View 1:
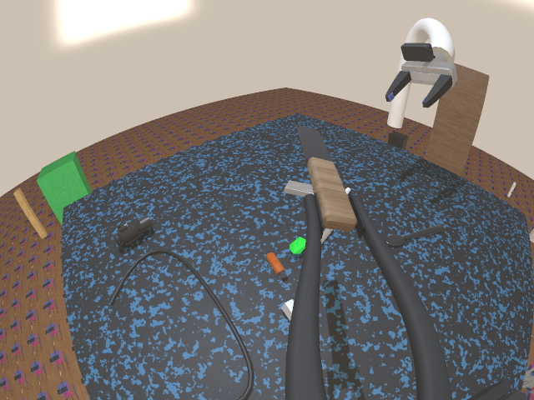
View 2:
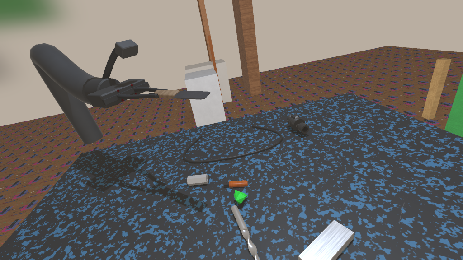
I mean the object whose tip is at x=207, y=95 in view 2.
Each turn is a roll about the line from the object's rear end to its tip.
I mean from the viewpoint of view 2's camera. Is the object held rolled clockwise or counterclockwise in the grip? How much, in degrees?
Counterclockwise, 12.3°

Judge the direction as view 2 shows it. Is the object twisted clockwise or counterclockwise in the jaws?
Counterclockwise

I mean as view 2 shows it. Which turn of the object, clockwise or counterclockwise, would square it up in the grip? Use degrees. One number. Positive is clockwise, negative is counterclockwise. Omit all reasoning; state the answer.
12.3
